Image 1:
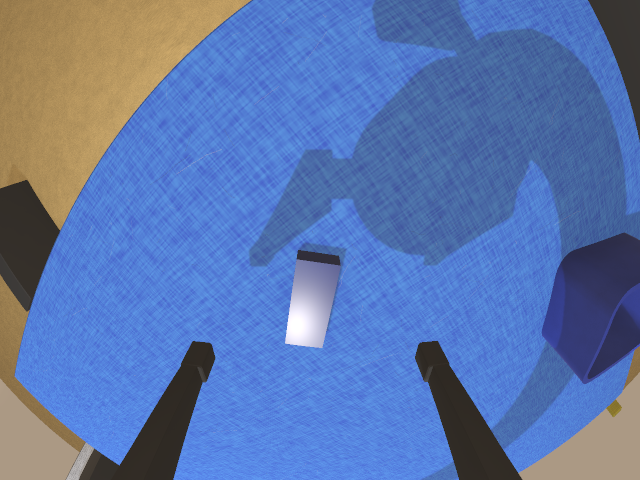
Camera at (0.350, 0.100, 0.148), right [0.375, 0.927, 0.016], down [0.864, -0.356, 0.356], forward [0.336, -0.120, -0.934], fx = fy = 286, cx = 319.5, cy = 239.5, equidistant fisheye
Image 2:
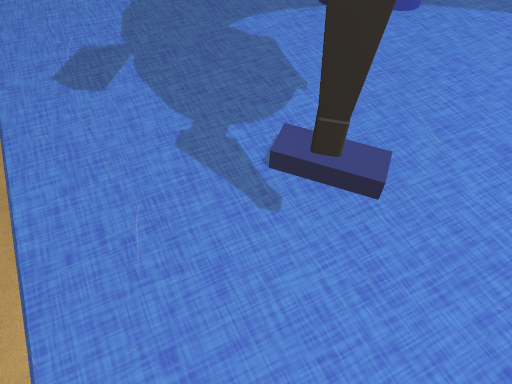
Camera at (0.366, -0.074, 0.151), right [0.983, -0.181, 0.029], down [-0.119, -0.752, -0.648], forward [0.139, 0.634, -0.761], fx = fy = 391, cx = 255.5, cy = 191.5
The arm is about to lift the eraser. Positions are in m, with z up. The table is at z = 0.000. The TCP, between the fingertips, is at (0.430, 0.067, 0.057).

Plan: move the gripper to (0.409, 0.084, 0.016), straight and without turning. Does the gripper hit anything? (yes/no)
no

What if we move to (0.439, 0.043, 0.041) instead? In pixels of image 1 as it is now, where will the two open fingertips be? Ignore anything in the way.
(197, 350) and (366, 355)

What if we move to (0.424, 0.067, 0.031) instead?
(221, 306) and (398, 306)

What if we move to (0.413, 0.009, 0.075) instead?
(99, 366) and (278, 394)

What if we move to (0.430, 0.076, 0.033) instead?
(242, 314) and (419, 312)
